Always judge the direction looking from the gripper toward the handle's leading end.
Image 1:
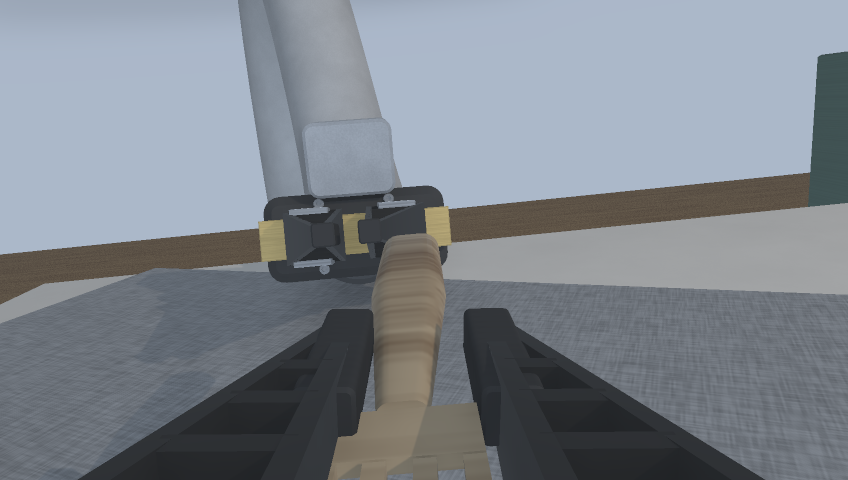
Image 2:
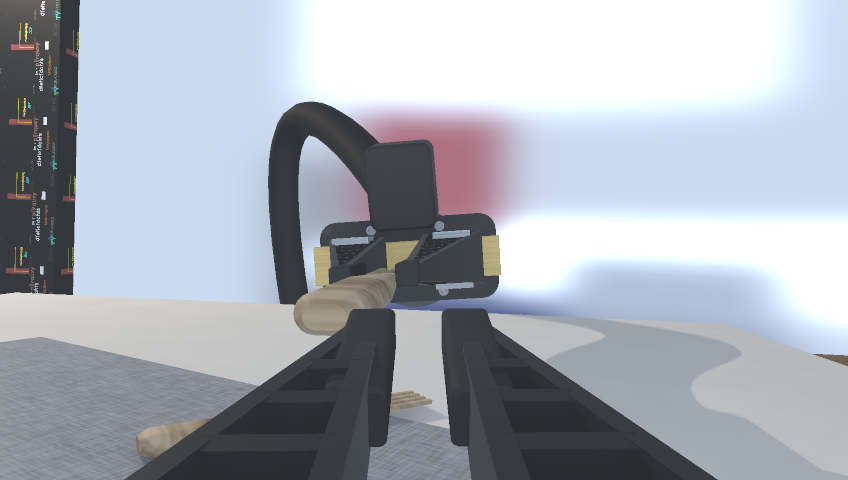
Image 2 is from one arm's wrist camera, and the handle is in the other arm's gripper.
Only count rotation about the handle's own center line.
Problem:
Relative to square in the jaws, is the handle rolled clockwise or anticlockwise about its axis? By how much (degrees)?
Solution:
5° anticlockwise

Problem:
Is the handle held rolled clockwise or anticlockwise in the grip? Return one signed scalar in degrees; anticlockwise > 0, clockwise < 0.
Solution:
5

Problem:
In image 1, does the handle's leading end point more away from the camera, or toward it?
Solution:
Away
